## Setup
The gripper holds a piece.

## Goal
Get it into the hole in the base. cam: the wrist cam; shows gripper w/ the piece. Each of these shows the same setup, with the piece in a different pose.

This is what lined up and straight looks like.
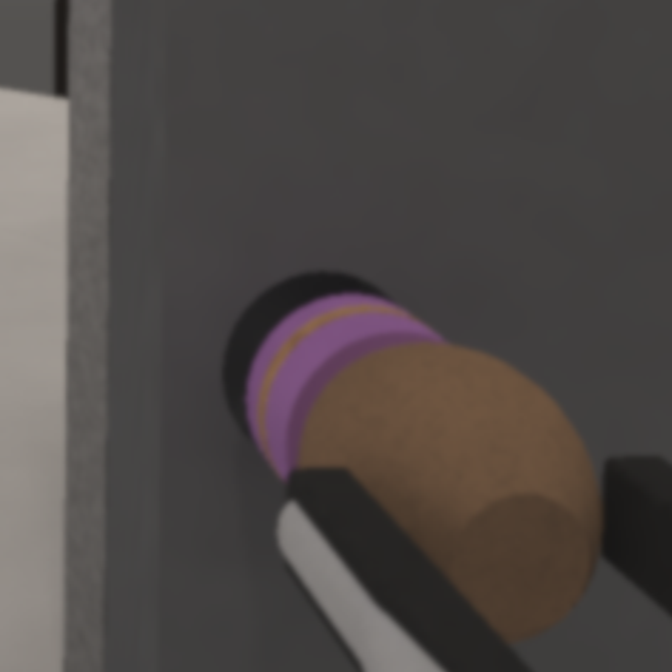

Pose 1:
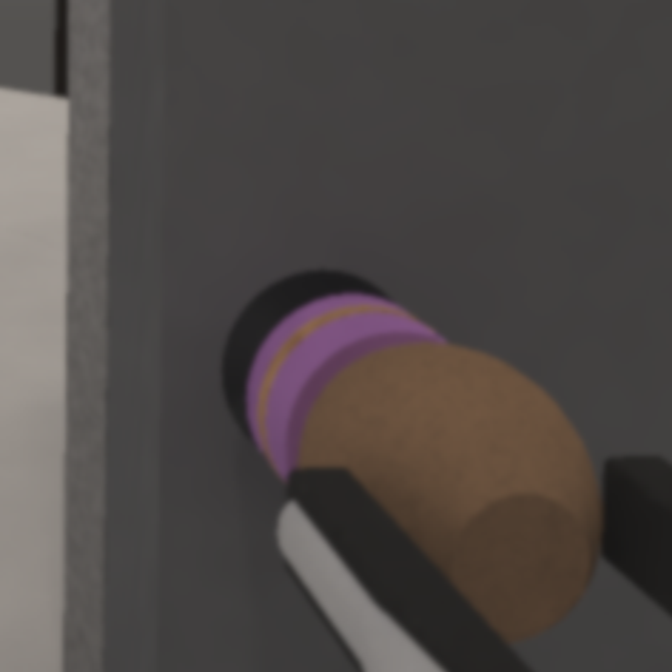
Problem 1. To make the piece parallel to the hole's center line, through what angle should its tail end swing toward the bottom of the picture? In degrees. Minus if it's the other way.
0
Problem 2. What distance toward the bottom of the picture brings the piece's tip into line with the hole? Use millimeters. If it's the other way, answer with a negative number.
0
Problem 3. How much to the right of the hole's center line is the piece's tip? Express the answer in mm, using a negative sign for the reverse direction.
0

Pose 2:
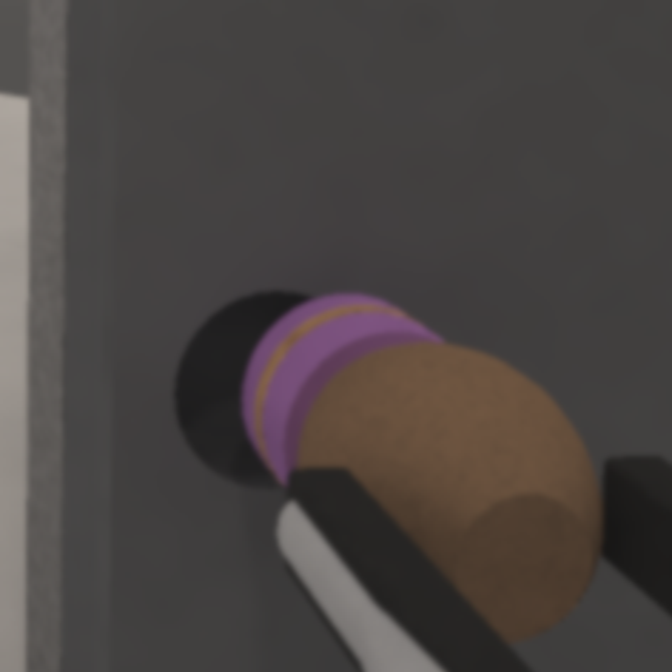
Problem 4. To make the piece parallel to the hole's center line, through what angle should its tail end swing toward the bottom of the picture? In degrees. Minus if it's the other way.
0
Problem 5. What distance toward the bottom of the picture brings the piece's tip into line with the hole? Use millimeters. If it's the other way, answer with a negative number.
1
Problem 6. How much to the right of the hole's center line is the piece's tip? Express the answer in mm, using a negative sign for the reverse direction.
5

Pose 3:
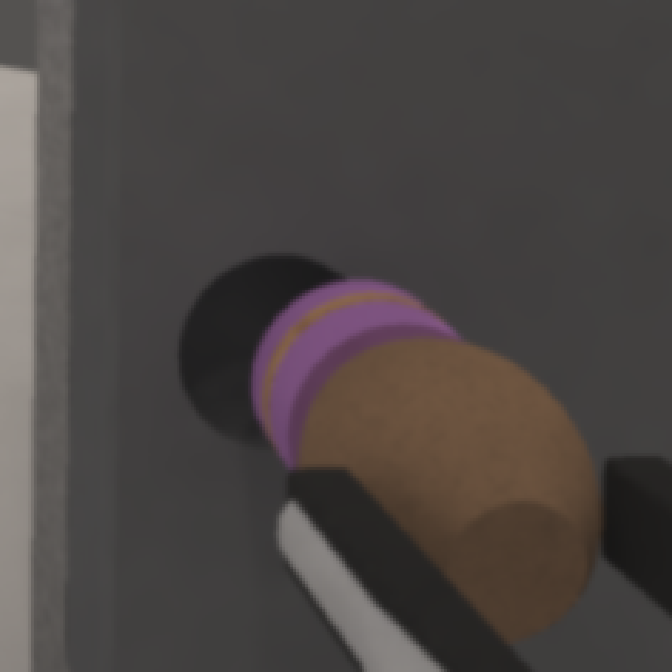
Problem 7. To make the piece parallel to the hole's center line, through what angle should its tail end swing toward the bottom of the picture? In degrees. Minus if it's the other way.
-2
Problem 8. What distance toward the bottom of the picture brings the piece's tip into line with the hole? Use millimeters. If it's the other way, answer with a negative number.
0
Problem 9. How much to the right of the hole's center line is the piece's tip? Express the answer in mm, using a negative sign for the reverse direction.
5

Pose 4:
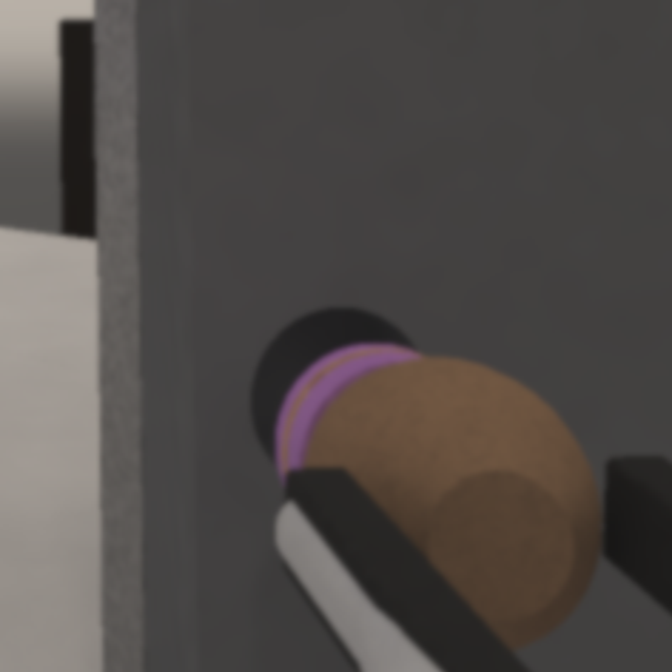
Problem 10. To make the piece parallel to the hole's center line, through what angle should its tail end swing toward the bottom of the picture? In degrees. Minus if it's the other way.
5
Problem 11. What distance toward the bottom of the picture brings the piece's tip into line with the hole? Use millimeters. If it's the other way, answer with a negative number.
0
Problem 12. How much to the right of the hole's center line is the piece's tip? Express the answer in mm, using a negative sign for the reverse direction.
-3

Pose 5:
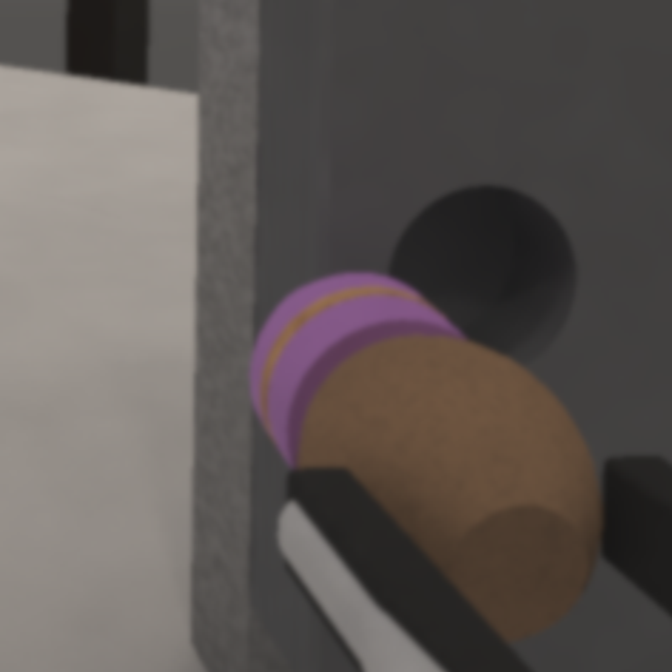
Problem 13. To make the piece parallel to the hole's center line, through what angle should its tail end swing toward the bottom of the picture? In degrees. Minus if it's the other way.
-5
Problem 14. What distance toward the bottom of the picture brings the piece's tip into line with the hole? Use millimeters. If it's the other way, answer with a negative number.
-5
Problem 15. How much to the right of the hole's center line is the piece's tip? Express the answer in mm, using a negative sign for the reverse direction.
-17

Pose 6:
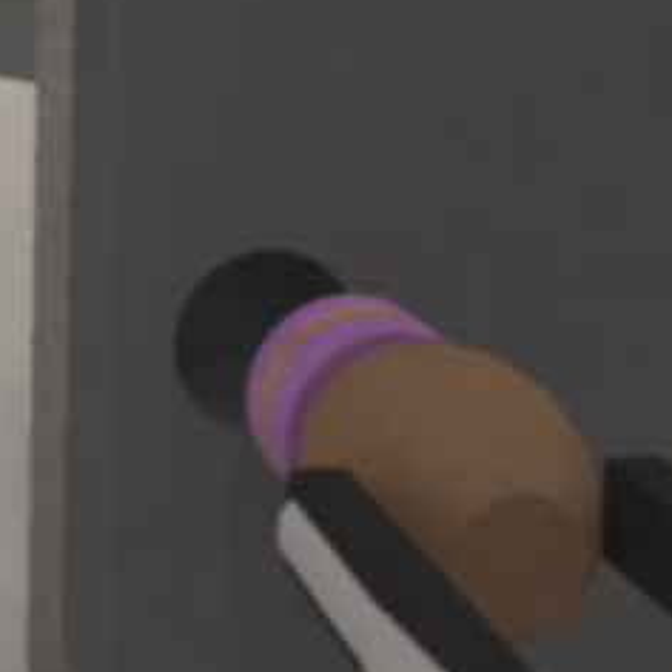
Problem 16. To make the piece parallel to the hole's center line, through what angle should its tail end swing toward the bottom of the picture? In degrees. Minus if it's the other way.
1
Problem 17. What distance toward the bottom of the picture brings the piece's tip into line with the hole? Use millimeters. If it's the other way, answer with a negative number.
0
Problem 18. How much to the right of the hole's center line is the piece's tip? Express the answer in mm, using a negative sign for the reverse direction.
3
